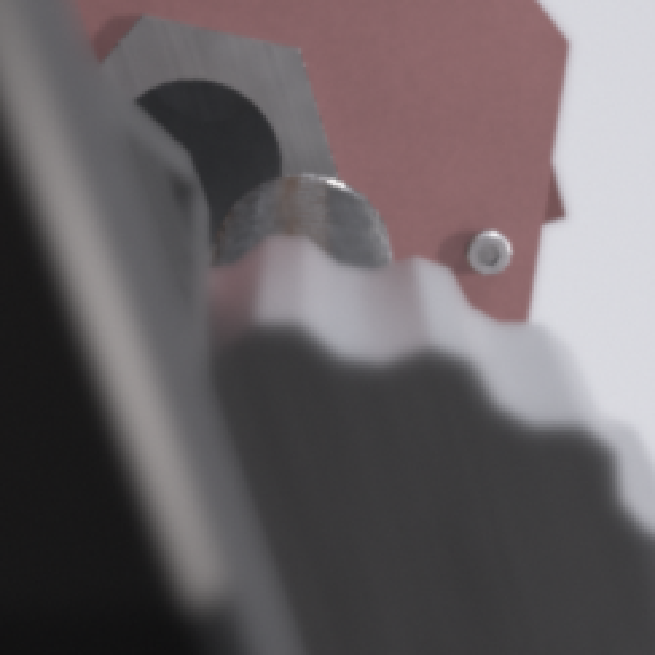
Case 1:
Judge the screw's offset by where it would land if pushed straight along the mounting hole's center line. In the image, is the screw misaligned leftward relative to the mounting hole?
No
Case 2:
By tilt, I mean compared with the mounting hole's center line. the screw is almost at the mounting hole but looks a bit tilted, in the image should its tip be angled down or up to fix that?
its tip should be angled up.
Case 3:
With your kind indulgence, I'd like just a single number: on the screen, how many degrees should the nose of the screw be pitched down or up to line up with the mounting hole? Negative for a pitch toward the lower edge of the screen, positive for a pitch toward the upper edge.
+4°
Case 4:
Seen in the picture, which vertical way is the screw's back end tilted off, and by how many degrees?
Up, 4°
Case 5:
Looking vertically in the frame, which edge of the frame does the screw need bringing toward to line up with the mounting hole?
The top edge
